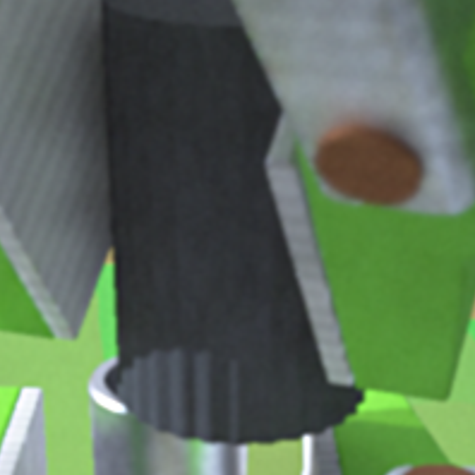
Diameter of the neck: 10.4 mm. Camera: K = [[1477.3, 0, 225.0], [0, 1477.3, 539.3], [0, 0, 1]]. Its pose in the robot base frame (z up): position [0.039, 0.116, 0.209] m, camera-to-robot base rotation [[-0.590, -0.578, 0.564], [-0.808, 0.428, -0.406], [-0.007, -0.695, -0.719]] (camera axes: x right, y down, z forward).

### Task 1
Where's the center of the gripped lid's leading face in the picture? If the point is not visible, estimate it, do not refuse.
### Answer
(242, 387)
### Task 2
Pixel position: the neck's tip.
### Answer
(167, 378)
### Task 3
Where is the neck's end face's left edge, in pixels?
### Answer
(88, 378)
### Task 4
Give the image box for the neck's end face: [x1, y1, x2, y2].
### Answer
[88, 345, 246, 413]
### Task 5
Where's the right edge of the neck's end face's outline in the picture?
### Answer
(246, 377)
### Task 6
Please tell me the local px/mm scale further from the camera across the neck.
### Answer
6.6
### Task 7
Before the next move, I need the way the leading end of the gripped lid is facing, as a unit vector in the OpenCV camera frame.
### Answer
[0.00, 0.85, 0.53]
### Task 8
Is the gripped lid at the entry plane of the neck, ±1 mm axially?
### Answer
yes
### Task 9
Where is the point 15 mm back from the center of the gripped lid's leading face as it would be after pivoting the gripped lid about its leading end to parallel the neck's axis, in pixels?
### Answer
(243, 158)
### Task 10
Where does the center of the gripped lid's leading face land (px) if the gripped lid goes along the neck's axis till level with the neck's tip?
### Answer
(242, 389)
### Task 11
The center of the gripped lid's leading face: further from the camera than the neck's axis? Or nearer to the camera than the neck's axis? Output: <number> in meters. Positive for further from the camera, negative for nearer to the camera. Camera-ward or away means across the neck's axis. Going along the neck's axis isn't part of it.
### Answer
-0.0018
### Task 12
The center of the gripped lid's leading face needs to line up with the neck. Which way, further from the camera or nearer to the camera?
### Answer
further
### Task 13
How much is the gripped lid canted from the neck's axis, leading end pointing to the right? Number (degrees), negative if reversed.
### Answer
0
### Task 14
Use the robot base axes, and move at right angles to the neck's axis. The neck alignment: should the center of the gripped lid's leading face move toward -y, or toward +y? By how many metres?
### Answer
0.0030 m +y
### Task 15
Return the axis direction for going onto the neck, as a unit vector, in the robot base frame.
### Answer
[-0.19, 0.15, -0.97]
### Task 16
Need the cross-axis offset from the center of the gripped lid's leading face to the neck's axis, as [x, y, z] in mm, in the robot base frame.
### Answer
[4.2, 3.0, -0.4]
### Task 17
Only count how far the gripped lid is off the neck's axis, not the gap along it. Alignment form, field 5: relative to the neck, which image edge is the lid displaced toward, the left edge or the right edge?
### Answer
Right edge
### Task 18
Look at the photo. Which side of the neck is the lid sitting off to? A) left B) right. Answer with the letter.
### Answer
B
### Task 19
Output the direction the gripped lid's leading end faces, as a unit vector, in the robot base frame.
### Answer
[-0.19, 0.15, -0.97]
